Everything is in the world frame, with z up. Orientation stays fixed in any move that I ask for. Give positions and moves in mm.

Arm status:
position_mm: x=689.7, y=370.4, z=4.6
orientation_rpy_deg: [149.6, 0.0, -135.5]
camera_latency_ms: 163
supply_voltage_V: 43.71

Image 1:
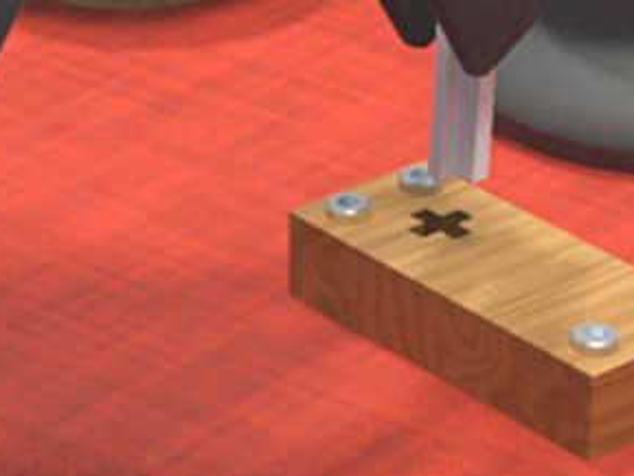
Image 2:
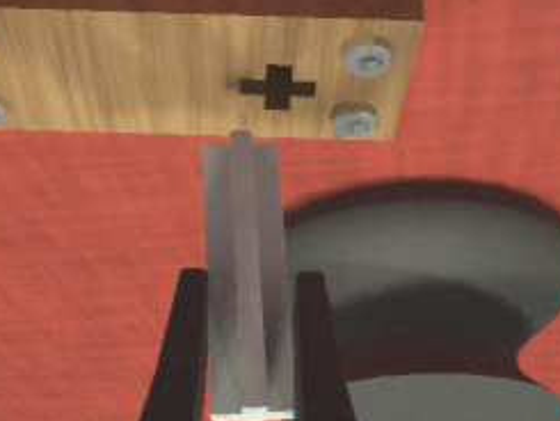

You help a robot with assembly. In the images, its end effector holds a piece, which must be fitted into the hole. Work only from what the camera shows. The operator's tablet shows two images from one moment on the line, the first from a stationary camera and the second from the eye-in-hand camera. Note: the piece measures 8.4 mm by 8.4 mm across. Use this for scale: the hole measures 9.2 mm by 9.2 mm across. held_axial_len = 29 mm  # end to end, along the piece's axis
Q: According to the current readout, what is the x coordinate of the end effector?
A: 689.7

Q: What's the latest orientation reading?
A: [149.6, 0.0, -135.5]
